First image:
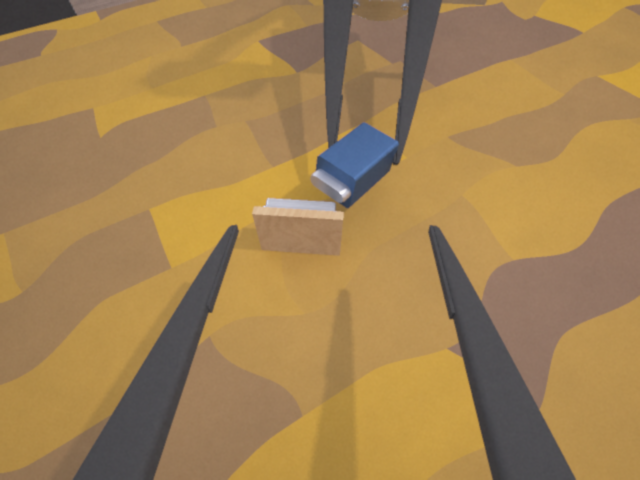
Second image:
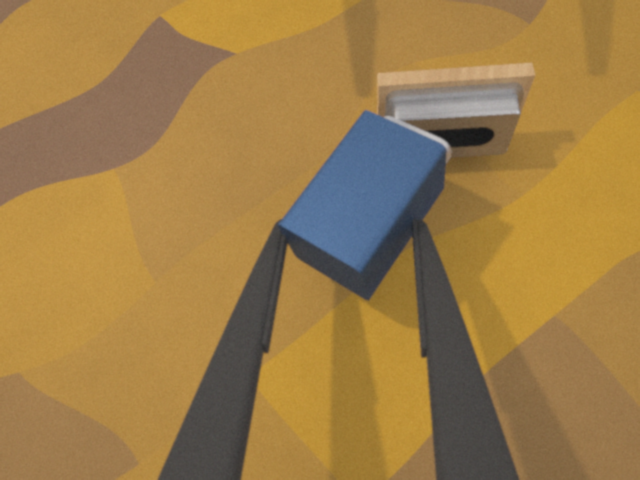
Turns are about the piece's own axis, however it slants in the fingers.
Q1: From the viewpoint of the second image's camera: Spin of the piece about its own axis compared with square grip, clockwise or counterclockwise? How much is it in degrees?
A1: 5.9 deg counterclockwise
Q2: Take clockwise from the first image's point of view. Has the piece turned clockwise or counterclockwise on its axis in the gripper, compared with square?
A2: Clockwise
